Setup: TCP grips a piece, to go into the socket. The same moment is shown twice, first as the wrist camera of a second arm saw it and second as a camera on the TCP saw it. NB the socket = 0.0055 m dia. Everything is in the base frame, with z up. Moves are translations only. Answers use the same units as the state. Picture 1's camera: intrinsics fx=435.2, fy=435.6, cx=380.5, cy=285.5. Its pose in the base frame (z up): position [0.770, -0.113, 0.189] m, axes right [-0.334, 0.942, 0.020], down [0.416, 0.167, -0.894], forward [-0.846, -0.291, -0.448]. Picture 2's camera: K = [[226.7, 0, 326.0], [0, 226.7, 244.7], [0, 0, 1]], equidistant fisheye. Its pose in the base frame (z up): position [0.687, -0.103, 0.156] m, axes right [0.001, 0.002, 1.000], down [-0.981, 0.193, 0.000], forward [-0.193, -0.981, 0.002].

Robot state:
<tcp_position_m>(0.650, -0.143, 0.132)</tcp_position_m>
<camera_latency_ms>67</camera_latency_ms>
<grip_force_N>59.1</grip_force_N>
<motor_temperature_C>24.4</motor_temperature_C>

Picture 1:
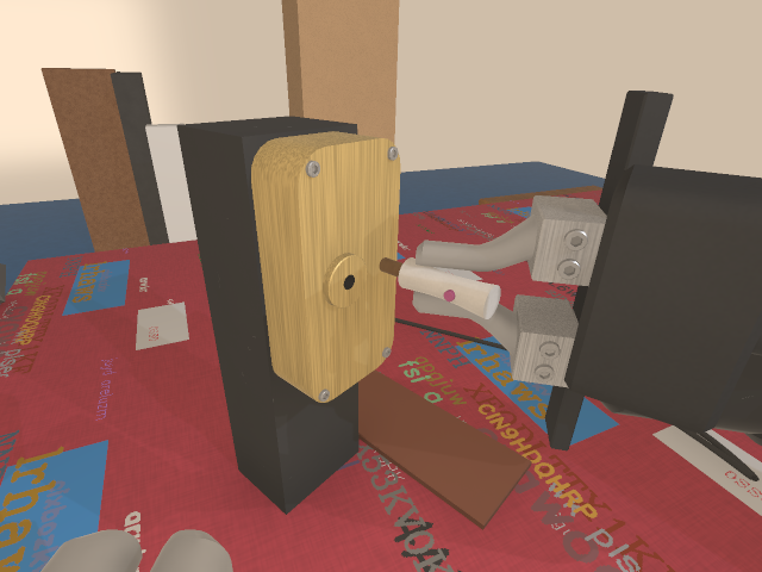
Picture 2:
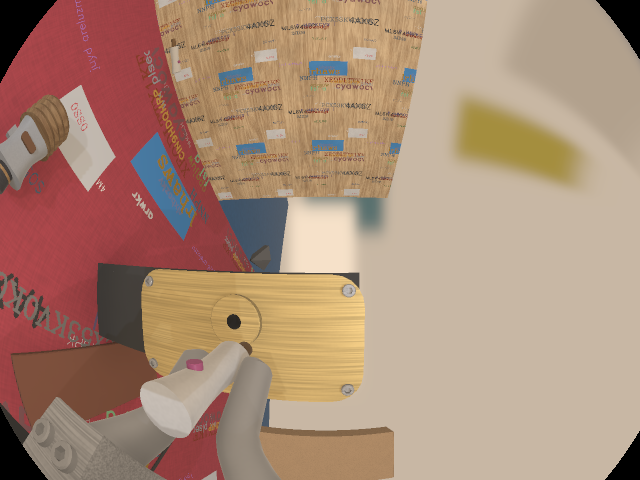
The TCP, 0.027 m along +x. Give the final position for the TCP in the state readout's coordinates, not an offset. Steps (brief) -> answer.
Now at (0.650, -0.143, 0.132)
Move by (0.027, 0.000, 0.000)
x: 0.650 + 0.027 = 0.677
y: -0.143 + 0.000 = -0.143
z: 0.132 + 0.000 = 0.132
Answer: (0.677, -0.143, 0.132)
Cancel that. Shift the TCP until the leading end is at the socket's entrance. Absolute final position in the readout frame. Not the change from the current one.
(0.652, -0.154, 0.124)
